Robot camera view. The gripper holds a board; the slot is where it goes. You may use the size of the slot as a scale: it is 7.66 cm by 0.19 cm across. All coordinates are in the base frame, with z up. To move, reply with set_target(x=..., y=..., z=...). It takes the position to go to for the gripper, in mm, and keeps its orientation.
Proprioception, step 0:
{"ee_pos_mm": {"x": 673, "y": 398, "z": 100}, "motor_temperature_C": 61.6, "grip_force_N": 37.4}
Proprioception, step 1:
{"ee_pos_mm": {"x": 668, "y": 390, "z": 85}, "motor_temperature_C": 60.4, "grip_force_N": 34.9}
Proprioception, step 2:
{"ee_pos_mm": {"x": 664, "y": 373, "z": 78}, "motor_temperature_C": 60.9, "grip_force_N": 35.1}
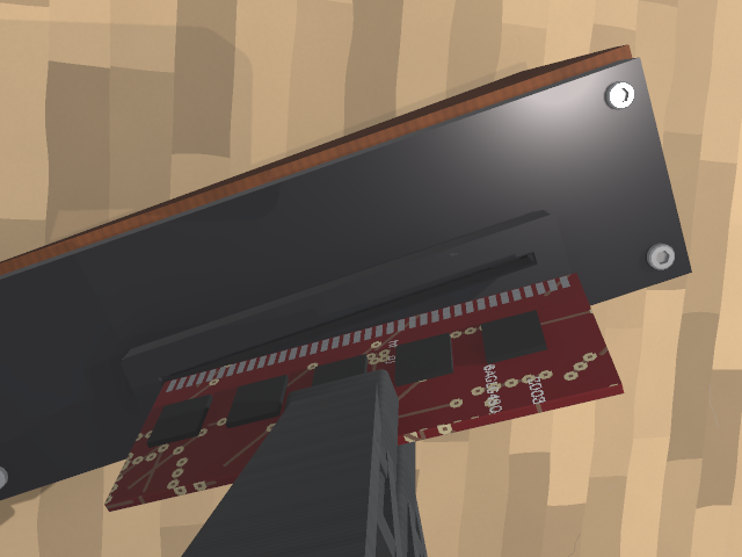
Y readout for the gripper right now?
373 mm
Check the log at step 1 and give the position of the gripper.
{"x": 668, "y": 390, "z": 85}
